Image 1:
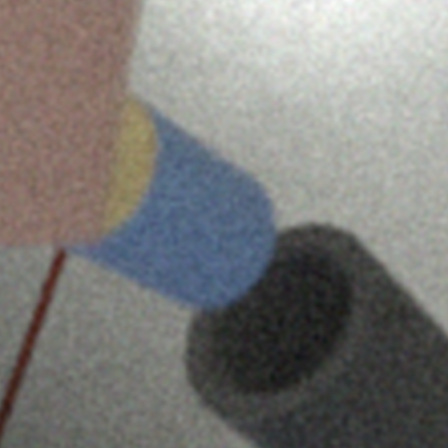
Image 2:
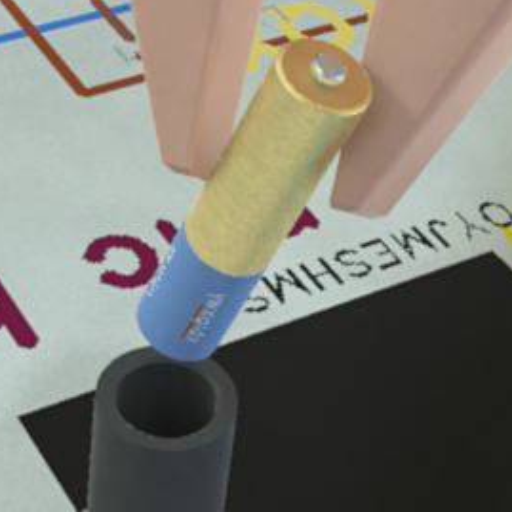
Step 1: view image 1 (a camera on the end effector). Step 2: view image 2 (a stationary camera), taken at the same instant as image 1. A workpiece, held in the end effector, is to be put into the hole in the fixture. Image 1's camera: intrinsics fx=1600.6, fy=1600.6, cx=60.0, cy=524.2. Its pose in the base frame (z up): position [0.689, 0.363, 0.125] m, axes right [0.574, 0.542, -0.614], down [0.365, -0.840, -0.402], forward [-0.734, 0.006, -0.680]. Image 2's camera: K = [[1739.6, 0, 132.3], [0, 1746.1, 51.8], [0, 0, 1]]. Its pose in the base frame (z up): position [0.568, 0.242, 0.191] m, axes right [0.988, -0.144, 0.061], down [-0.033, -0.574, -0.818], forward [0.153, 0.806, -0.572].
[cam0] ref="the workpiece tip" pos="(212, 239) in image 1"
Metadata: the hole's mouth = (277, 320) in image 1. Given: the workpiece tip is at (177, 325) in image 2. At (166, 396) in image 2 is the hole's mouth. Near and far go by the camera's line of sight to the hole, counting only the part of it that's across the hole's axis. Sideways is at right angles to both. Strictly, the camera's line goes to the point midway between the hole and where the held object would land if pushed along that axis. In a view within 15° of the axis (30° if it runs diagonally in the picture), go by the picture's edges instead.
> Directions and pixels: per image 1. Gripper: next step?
Tilt the workpiece's rear end 7.1° toward the top of the picture and 16.4° away from the viewer, pivoting on its leading end. Shift the workpiece 1 mm toward the bottom of the picture. Then guide it straight in.
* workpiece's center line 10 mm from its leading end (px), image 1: (141, 197)
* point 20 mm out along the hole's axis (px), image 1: (124, 176)
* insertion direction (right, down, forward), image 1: [0.61, 0.40, 0.68]
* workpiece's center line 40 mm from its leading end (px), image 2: (310, 100)
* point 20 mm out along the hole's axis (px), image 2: (179, 271)
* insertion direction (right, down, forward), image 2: [-0.06, 0.82, 0.57]
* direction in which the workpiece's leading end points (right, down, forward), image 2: [-0.32, 0.68, 0.66]
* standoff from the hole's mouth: 11 mm
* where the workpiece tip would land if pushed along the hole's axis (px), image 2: (170, 390)
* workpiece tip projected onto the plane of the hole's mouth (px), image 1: (289, 312)
